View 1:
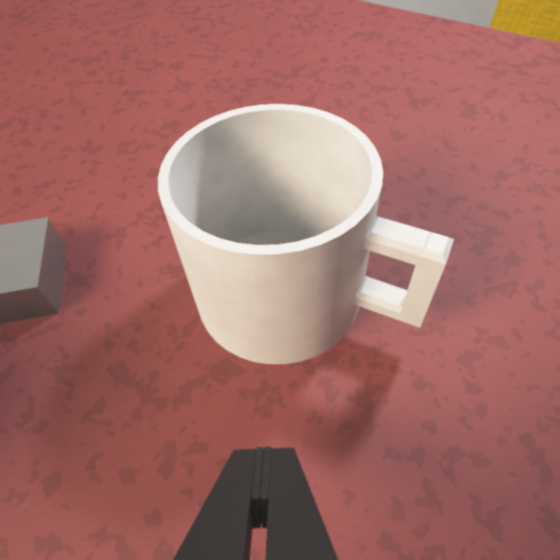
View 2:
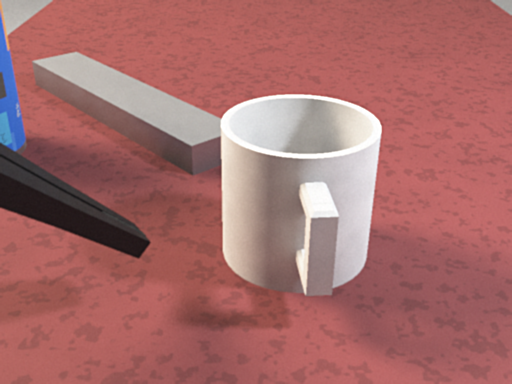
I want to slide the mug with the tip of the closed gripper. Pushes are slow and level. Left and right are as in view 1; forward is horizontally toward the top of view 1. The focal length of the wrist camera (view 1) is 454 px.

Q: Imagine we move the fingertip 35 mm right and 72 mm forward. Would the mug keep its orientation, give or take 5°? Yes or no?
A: No

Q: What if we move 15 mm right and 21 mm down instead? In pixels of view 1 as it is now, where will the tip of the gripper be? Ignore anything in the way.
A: (312, 475)
